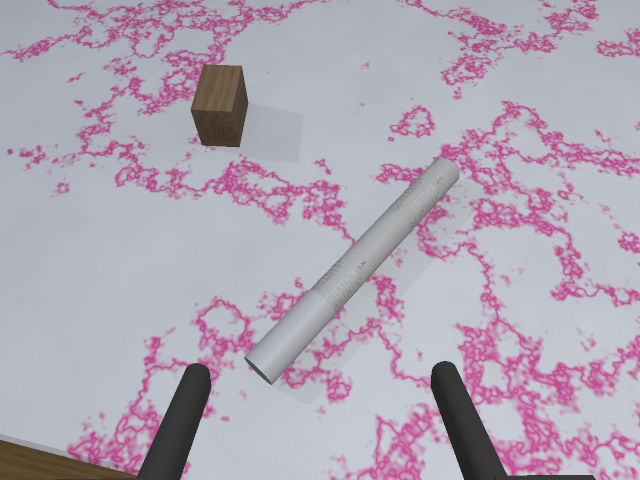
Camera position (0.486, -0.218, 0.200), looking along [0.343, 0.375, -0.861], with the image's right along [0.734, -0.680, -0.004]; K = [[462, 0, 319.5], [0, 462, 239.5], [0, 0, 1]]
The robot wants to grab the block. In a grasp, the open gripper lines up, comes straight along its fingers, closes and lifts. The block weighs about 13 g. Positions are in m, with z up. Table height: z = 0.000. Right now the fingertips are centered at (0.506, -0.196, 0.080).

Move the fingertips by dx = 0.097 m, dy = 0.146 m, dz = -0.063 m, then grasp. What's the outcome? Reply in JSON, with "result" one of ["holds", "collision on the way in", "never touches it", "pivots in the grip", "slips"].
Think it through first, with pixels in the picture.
Open fingertips: (222, 95) and (321, 95)
Their height above the table: 0.016 m
Way in: a finger hits the block at (208, 107).
Answer: {"result": "collision on the way in"}

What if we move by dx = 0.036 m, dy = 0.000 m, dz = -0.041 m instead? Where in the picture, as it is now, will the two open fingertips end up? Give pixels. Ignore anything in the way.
(316, 337) and (472, 335)

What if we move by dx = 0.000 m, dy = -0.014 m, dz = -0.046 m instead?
(266, 444) and (434, 443)

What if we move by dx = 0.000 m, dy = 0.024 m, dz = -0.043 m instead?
(196, 357) and (353, 356)

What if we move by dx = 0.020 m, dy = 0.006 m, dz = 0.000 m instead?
(258, 312) and (461, 311)
